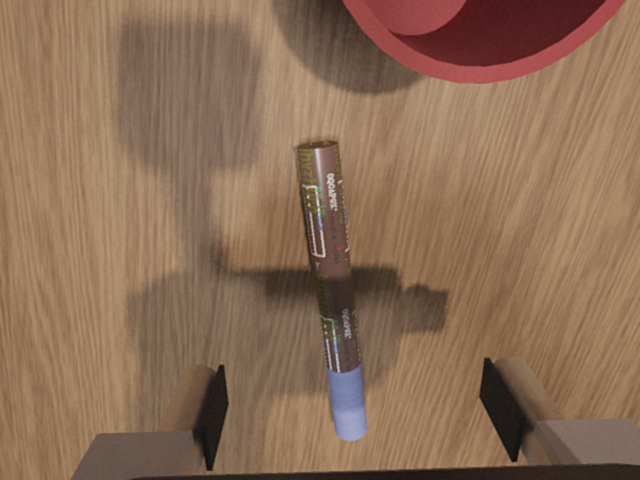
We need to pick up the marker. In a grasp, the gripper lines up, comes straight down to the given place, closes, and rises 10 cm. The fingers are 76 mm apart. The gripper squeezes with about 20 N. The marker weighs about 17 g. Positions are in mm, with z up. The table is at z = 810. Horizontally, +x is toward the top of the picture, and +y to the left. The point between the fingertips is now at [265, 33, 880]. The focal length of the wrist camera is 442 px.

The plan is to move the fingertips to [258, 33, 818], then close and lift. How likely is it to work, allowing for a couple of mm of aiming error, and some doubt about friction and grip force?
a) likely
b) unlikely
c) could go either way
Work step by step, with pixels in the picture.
Open fingertips: [253, 301] and [428, 296]
Their height above the table: 8 mm
Way in: clear.
The fingers overlap it by 8 mm from their tips.
Width at the pads: 16 mm
Once gripped, the pads press on it about 5° from head-on.
Weight: about 17 g
Center of mass: [336, 305], 4 mm horizontally from the middle of where it's gripped
The pads can hold that.
Answer: a
